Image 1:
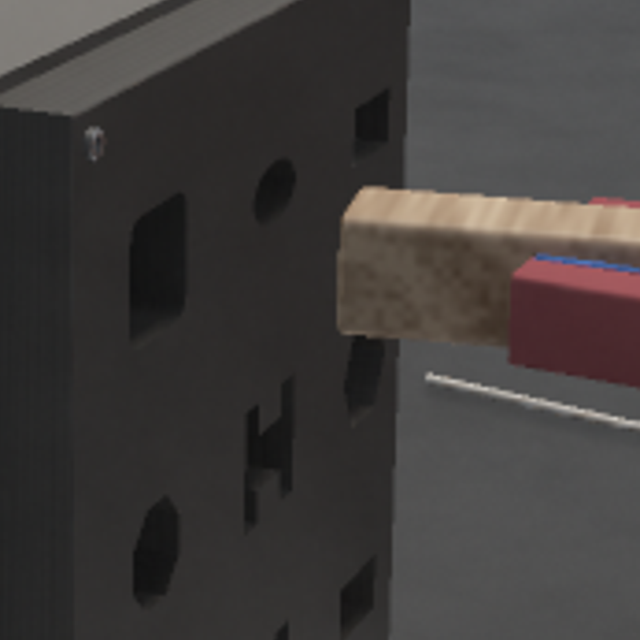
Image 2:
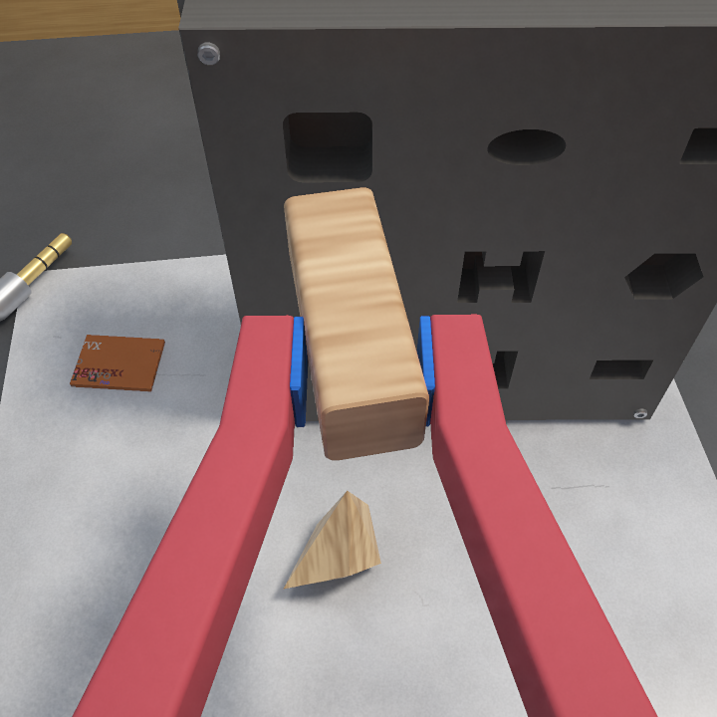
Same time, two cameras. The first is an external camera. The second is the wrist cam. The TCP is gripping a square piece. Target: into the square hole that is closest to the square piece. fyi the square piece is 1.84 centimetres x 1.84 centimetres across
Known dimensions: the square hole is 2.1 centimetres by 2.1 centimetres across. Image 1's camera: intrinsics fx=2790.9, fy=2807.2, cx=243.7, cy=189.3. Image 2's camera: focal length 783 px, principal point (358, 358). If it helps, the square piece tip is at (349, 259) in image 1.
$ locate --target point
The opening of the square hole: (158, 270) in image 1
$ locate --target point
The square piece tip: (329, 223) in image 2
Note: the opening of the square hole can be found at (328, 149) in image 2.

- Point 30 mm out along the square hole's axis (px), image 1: (341, 296)
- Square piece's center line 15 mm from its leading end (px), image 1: (448, 267)
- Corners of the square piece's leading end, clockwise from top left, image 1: (361, 187), (358, 296), (337, 332), (340, 219)
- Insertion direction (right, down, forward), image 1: [-0.92, -0.12, 0.37]
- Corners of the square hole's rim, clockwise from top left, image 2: (281, 112), (372, 112), (372, 182), (288, 182)
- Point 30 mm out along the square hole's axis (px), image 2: (325, 239)
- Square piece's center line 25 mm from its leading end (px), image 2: (349, 313)
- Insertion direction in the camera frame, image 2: [0.00, -0.81, 0.58]
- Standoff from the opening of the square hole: 30.8 mm
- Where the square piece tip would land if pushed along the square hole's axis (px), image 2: (332, 129)
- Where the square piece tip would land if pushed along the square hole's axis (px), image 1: (161, 232)

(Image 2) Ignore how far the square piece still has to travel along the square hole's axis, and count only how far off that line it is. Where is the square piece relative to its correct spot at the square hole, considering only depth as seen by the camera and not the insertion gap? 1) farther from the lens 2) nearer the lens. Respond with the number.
2

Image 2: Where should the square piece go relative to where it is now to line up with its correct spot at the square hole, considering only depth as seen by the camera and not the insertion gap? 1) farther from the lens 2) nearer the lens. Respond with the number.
1

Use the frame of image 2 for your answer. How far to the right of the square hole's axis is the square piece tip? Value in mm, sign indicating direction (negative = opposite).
0.7

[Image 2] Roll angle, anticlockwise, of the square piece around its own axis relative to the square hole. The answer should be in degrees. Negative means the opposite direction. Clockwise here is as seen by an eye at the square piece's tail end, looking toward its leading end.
0

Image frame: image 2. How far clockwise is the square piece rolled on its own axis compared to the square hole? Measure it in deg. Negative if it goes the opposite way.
0

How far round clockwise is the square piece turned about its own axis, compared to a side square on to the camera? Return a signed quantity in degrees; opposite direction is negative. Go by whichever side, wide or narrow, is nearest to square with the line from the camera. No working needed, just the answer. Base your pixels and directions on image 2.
7
